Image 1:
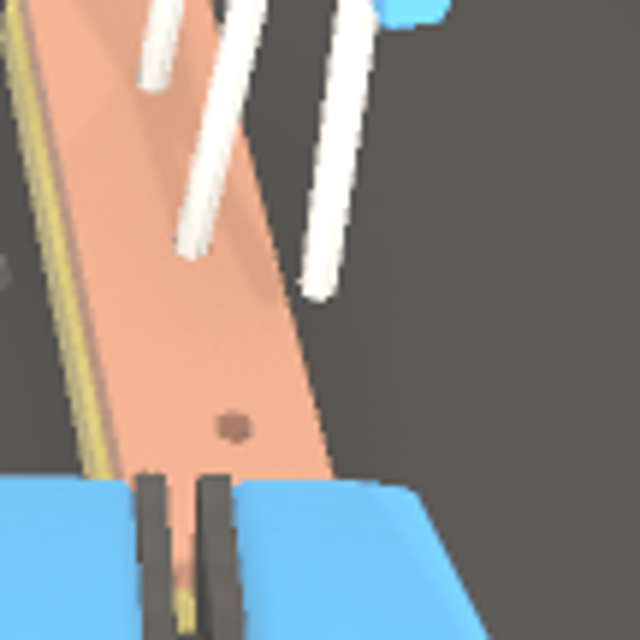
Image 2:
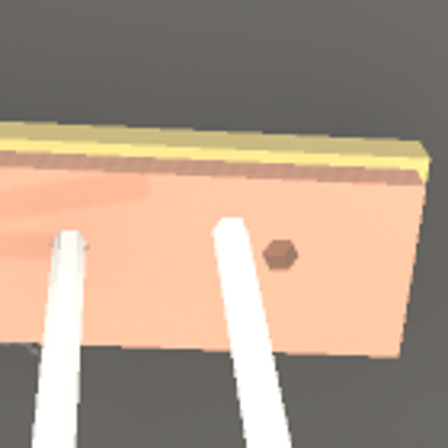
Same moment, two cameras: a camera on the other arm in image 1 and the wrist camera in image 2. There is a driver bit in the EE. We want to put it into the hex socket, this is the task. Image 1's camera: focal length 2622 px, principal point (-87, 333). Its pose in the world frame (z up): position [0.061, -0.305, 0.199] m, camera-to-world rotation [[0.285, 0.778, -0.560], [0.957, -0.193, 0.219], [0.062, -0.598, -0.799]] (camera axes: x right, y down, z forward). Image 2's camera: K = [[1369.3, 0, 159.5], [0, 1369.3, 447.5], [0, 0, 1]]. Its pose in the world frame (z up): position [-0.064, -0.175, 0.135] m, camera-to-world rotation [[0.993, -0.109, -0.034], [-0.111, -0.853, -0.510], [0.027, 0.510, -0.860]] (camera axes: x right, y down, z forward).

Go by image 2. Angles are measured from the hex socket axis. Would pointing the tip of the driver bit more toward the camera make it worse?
Yes
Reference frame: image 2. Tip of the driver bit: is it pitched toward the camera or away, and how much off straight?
Toward, 6°
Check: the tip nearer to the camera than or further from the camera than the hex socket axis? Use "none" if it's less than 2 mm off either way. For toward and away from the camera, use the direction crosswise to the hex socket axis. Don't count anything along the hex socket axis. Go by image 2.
nearer
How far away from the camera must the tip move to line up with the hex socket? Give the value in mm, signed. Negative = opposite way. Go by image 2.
+8.4
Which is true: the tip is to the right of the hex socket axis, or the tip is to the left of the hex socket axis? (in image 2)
left
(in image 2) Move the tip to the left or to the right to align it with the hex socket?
right
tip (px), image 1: (317, 287)
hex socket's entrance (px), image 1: (234, 426)
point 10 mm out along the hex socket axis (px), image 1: (252, 359)
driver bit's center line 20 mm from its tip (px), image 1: (338, 143)
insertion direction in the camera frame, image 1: [-0.06, 0.60, 0.80]
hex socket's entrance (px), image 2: (280, 255)
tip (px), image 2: (230, 230)
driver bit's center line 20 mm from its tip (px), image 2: (252, 353)
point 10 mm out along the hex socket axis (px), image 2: (291, 297)
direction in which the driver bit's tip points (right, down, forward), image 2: [-0.04, -0.60, 0.80]
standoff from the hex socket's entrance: 11.3 mm
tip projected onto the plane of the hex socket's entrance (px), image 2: (221, 186)
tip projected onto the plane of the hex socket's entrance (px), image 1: (294, 364)
